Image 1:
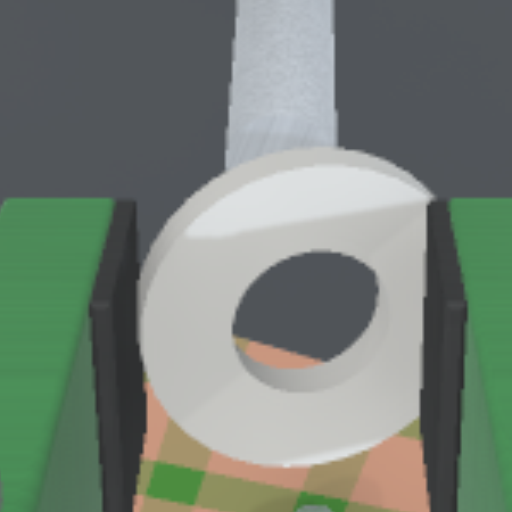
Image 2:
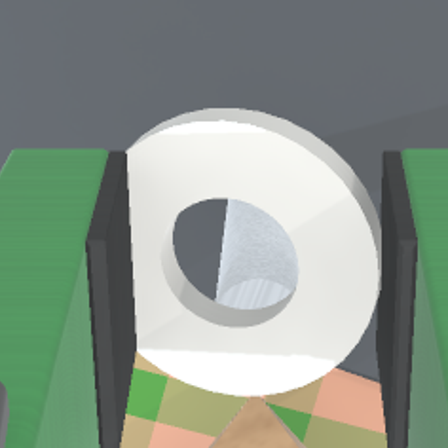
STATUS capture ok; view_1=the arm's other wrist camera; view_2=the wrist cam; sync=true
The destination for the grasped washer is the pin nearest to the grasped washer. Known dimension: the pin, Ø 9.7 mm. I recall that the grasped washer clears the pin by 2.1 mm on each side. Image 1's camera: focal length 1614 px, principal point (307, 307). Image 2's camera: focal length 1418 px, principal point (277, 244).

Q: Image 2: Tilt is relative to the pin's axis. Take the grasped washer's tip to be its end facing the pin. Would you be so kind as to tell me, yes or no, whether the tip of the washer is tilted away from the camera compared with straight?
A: No

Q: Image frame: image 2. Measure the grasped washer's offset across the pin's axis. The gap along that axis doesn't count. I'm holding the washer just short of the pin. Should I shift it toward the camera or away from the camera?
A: I should shift it away from the camera.

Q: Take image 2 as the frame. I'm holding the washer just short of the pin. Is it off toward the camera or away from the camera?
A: It's off toward the camera.

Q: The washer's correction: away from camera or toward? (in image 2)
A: Away from the camera.

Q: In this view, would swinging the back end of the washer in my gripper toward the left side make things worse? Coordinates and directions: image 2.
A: Yes

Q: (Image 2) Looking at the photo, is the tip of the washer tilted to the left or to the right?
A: To the right.

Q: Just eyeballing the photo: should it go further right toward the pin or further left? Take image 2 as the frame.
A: It should go further right.

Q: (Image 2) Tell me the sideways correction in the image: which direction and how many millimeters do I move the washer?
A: Right, 2 mm

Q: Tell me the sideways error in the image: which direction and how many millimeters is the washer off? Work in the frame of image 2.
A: Left, 2 mm
